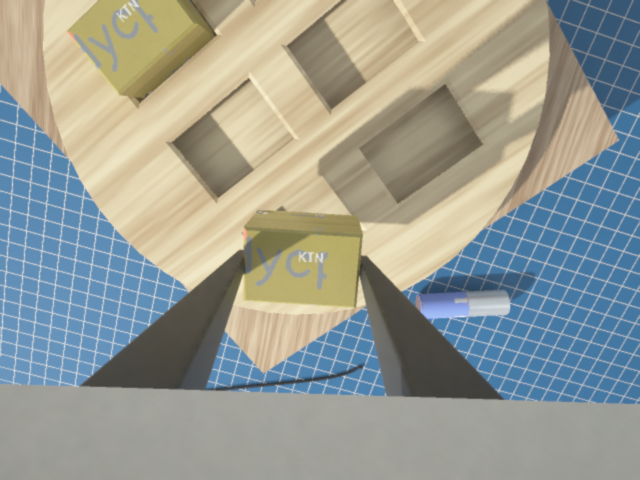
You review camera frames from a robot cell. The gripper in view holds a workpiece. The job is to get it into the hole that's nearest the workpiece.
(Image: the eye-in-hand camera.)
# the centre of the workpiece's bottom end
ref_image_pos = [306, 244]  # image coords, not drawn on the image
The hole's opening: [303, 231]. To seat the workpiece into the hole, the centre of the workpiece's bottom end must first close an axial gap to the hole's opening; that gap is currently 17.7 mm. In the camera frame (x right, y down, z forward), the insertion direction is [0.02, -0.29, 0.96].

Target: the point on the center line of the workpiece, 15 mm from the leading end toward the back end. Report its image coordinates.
[304, 255]
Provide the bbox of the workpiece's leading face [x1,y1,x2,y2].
[260, 211, 355, 275]
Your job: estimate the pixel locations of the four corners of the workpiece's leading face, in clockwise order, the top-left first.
[261, 211], [355, 217], [350, 275], [260, 269]
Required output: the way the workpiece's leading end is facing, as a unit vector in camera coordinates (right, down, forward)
[0.03, -0.28, 0.96]
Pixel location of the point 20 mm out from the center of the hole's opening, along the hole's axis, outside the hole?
[301, 245]
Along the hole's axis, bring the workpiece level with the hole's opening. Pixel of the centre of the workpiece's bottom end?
[308, 232]
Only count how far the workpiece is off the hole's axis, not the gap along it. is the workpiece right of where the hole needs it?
yes
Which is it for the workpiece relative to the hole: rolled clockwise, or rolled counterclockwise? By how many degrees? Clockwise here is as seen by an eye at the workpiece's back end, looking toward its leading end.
clockwise, 40°
